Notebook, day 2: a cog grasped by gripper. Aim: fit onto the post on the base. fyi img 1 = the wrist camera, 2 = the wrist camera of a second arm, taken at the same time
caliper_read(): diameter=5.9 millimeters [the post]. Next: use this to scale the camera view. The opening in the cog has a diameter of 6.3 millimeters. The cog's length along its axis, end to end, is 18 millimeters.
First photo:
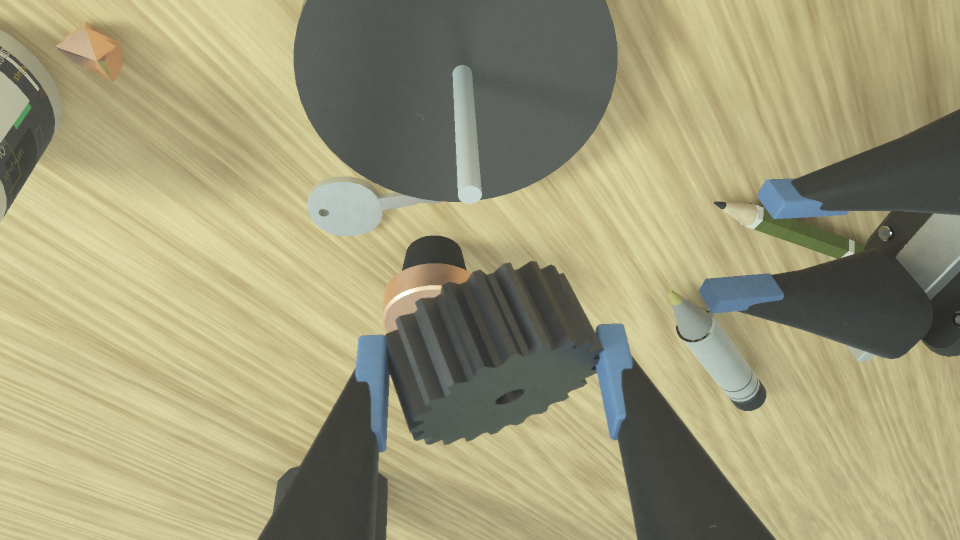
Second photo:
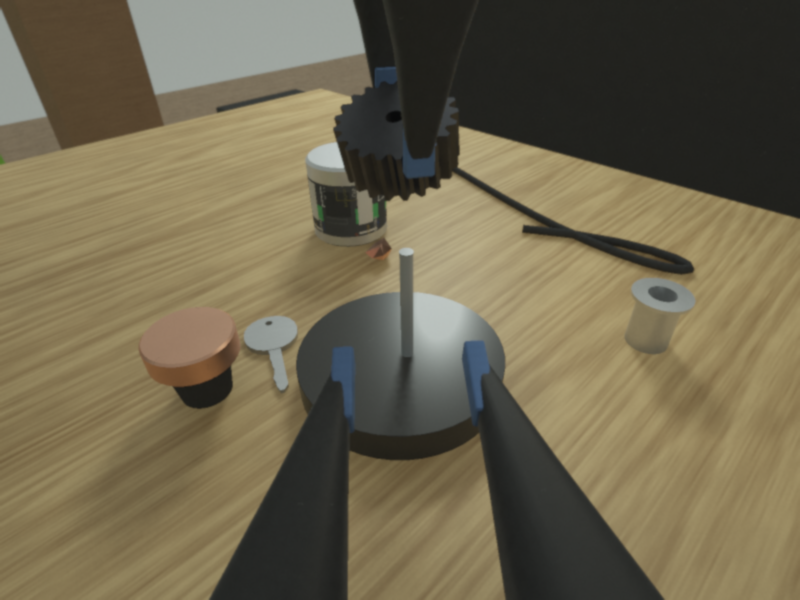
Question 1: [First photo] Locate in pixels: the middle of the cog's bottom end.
[477, 320]

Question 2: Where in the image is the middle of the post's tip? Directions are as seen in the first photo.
[469, 195]

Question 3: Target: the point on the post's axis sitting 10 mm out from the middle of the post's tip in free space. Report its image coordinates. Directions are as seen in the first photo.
[471, 223]

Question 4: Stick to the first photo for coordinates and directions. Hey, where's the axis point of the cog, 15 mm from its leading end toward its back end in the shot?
[504, 383]

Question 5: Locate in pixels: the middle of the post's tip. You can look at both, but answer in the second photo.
[406, 251]

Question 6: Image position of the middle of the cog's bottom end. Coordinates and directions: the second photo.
[401, 159]

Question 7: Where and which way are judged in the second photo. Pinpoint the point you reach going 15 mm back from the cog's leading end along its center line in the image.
[395, 124]

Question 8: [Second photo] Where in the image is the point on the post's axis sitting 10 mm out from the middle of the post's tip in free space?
[406, 229]

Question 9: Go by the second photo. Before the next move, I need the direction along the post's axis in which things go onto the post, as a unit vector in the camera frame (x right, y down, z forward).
[0.02, 0.80, 0.59]

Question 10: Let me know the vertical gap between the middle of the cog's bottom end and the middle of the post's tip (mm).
38.3 mm

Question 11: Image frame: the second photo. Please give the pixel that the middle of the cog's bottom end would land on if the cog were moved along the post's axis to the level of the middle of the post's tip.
[403, 251]

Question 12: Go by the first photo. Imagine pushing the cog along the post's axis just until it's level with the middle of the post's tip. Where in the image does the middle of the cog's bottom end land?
[469, 198]

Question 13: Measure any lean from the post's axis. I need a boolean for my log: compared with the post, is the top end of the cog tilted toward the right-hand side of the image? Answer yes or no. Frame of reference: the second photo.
no

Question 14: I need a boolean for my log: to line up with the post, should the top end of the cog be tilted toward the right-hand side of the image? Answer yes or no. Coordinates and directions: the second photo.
yes

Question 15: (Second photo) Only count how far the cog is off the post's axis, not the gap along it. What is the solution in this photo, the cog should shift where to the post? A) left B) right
B

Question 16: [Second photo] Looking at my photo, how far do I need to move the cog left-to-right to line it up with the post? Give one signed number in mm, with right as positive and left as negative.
+1.3 mm

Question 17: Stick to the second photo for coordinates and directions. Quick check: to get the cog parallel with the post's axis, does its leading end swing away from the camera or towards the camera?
towards

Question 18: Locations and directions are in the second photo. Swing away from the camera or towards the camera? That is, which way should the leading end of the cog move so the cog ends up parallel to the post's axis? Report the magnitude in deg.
towards, 20 degrees
